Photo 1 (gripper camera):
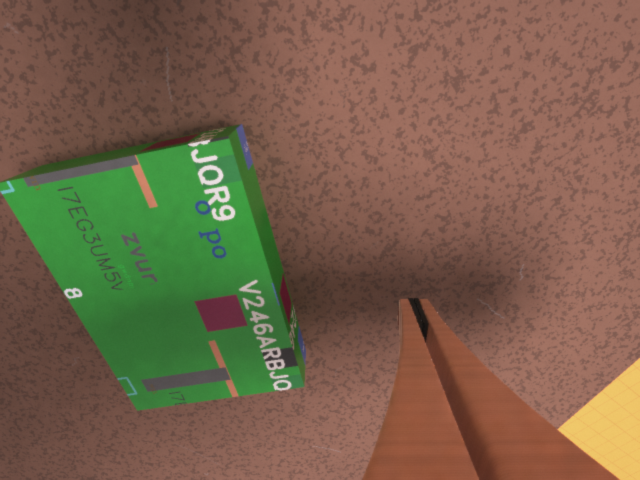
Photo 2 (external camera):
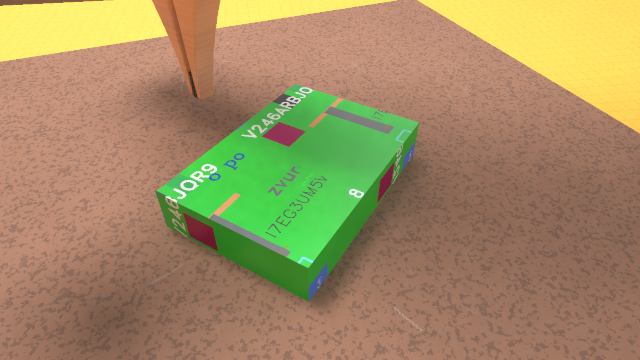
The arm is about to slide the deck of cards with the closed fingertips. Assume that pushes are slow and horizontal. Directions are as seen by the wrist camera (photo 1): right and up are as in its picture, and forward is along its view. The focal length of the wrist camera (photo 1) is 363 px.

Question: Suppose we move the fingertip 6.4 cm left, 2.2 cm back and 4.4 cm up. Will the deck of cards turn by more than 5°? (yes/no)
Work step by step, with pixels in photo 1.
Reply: The push goes from (411, 307) to (211, 170).
In photo 1, it goes mostly left.
The center of mass is at (183, 284).
The push's line passes above the center of mass.
Pushing left, above the center of mass, turns it counterclockwise.
Answer: yes
